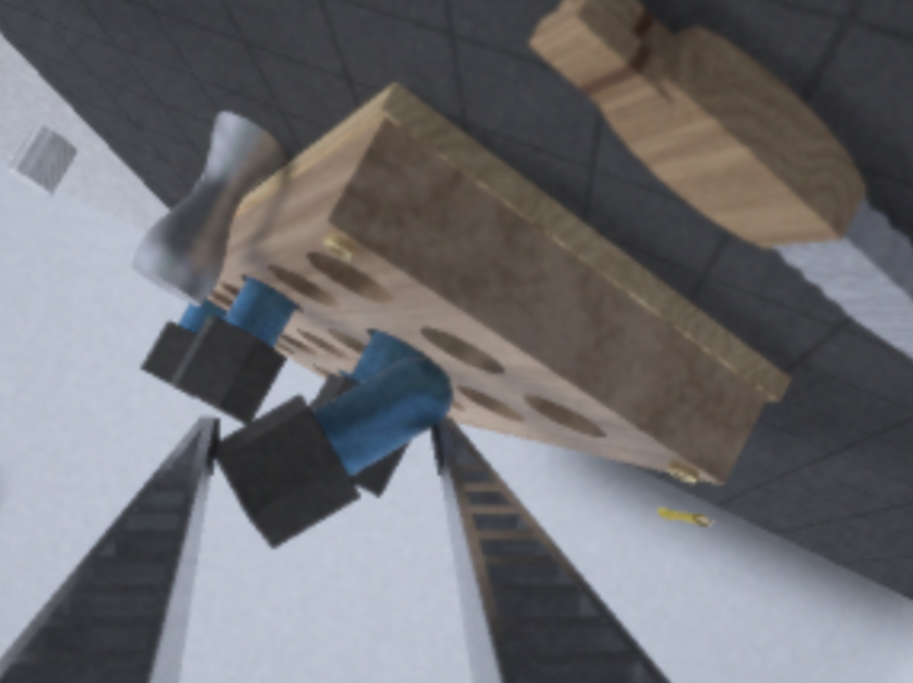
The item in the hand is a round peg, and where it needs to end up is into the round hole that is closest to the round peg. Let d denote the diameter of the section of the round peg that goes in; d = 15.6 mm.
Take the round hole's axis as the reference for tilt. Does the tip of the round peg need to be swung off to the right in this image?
No.

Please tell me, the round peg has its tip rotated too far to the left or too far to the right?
Too far to the right.
